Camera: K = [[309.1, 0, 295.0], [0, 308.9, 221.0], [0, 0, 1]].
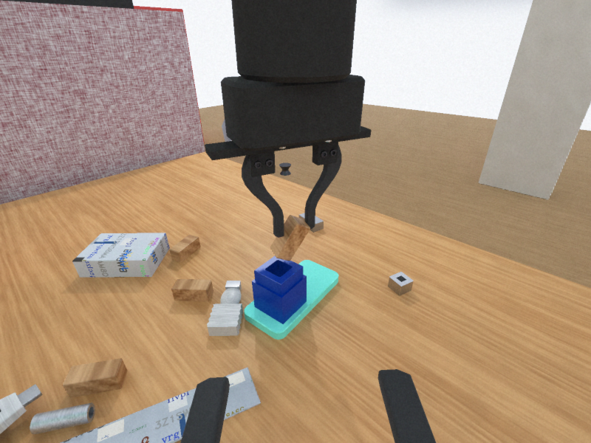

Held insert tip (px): (279, 254)
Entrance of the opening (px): (278, 268)
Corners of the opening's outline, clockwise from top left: (264, 269), (277, 259), (293, 266), (280, 277)
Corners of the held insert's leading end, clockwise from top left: (270, 248), (282, 251), (288, 261), (276, 258)
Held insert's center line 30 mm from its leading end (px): (297, 225)
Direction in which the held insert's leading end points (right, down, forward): [-0.50, 0.82, 0.28]
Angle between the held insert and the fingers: 31.9°
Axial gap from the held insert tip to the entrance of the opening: 8.5 mm
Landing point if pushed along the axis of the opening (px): (280, 262)
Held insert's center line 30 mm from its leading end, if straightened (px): (278, 223)
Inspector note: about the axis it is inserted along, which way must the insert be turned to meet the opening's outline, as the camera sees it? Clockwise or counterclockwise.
counterclockwise
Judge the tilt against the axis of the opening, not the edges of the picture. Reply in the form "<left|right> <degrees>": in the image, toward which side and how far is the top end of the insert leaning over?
right 31.5
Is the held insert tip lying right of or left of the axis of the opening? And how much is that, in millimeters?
Right, 1.2 mm
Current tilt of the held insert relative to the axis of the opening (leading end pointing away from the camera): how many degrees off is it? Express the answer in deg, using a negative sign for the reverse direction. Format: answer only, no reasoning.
-8.2
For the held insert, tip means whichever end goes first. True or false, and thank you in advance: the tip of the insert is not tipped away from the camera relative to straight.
True
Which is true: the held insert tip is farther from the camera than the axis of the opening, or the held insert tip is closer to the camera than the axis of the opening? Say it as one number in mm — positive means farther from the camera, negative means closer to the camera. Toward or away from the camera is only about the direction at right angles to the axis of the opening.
7.0
